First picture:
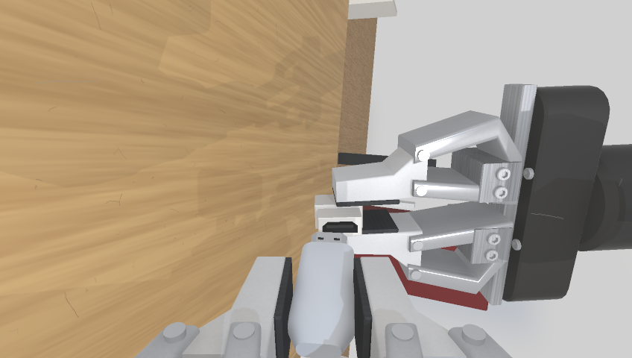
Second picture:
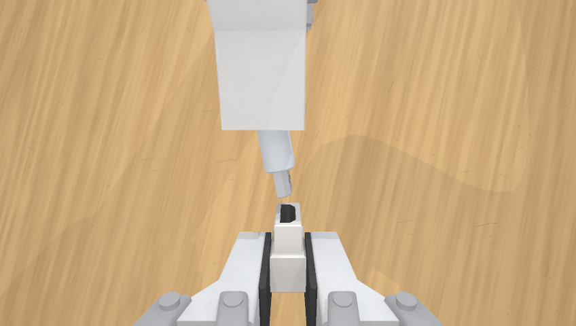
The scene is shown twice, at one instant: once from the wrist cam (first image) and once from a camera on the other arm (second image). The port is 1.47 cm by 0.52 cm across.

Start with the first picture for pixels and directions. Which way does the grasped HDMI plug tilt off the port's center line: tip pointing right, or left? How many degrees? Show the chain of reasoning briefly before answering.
Tip at (329, 236)
30 mm back along its center line: (323, 296)
If it were straight, that would be at (331, 282)
The difference has a component of 9.1 px left
At about 3.2 px/mm, that's 9.1 / 3.2 = 2.8 mm
Its tail end leans asin(2.8 / 30) = 5° that way, so its tip points right
Answer: Right, 5°
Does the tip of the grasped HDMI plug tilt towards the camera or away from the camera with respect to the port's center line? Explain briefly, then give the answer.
If it were straight, the grasped HDMI plug would be seen about 28° from end-on
It's seen about 39° from end-on
Its tail end leans 39 - 28 = 11° away from the camera, so its tip points towards the camera
Answer: Towards
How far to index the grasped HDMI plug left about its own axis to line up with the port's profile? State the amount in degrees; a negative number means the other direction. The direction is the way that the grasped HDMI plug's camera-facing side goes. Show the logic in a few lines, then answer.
Across its tip, its midline runs from (311, 235) to (347, 237)
Matched to the port, that would run from (311, 236) to (347, 236)
So it's rolled about 2° right
Answer: 2
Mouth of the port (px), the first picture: (340, 227)
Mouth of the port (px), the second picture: (287, 212)
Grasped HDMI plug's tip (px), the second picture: (285, 191)
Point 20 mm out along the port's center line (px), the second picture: (287, 156)
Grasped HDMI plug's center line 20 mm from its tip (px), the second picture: (274, 135)
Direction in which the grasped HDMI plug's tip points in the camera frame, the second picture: [0.18, 0.97, 0.18]
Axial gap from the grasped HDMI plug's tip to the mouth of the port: 6.1 mm
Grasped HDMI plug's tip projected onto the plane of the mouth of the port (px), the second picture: (285, 207)
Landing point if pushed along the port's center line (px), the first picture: (329, 229)
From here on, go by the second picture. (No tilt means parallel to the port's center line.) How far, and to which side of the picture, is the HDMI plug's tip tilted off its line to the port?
10° to the right
